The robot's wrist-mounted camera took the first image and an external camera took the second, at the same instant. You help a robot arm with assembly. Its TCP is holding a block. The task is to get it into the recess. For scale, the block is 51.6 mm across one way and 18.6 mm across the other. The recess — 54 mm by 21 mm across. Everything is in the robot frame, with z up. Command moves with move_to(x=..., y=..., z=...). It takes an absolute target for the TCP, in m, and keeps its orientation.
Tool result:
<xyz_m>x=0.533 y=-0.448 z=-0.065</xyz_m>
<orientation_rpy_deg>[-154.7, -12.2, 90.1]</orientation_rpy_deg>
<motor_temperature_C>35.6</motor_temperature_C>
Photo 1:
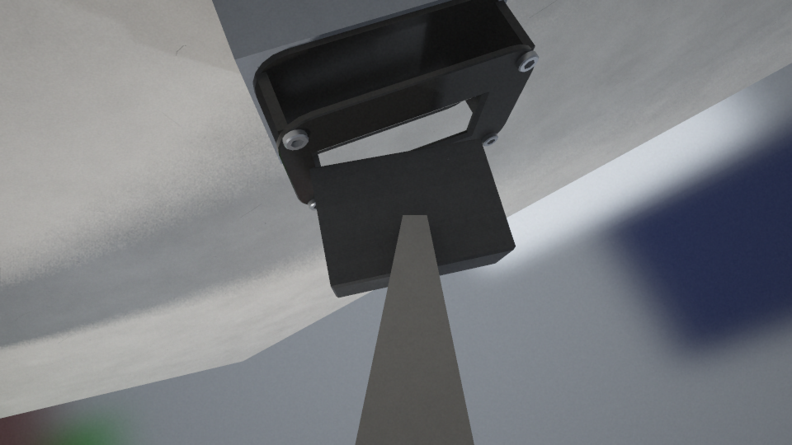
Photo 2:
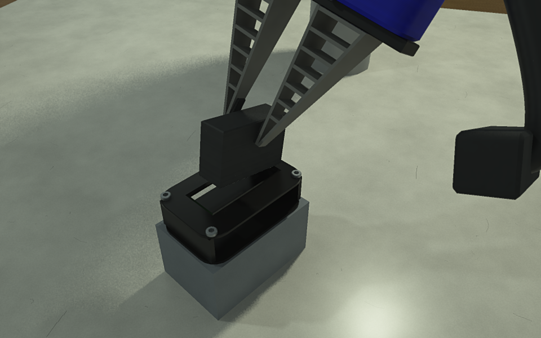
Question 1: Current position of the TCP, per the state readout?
x=0.533 y=-0.448 z=-0.065
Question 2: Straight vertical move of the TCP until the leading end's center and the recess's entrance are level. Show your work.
Now at x=0.533 y=-0.448 z=-0.065
Move by x=0.000 y=0.000 z=-0.007
x: 0.533 + 0.000 = 0.533
y: -0.448 + 0.000 = -0.448
z: -0.065 - 0.007 = -0.072
=> move_to(x=0.533, y=-0.448, z=-0.072)
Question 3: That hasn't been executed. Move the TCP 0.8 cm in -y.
move_to(x=0.533, y=-0.456, z=-0.065)
